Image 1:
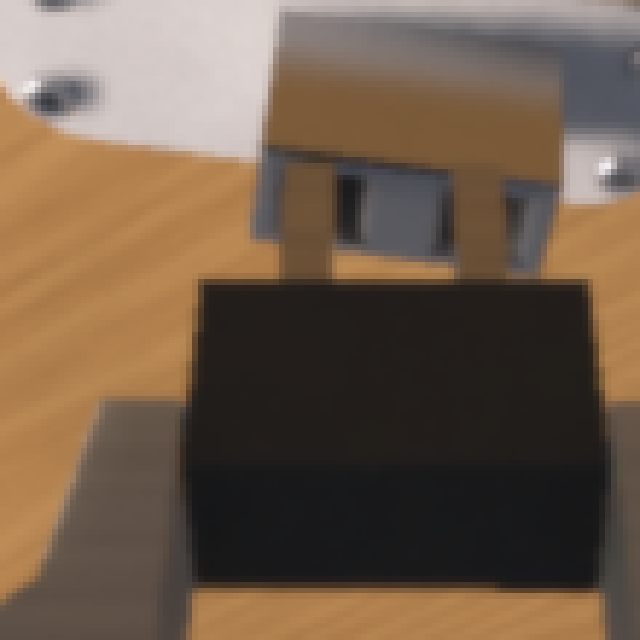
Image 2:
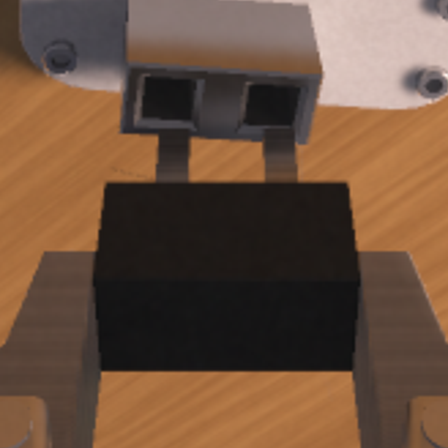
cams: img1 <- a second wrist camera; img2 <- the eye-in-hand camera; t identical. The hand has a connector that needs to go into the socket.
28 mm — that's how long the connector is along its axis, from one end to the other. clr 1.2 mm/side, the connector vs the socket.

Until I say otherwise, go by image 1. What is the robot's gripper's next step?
Tilt the connector's rear end 3° to the left, pivoting on its tip. Turn it 7° clockwise, as seen from its rear end. Shift the connector 0.9 mm to the right and 4.5 mm away from the viewer. Then push it straight in.
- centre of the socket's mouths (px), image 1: (402, 216)
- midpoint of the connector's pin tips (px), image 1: (393, 180)
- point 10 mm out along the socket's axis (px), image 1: (395, 328)
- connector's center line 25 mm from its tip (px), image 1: (395, 493)
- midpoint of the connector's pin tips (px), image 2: (226, 140)
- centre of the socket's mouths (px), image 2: (220, 106)
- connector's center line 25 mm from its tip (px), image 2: (226, 306)
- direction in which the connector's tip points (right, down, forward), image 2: [0.00, -0.52, 0.86]
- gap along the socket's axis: 0.6 mm
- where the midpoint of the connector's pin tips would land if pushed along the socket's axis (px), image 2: (226, 137)
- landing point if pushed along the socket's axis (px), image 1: (393, 174)
